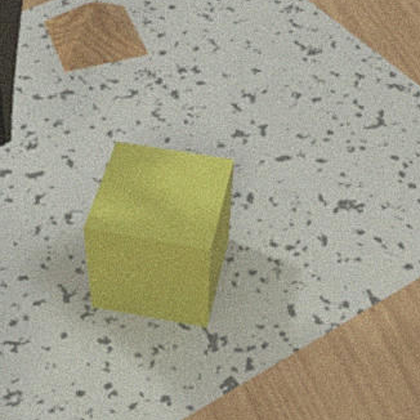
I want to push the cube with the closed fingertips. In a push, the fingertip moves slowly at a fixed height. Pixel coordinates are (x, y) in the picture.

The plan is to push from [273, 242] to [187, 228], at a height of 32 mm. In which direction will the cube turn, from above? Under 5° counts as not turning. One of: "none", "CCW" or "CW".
none
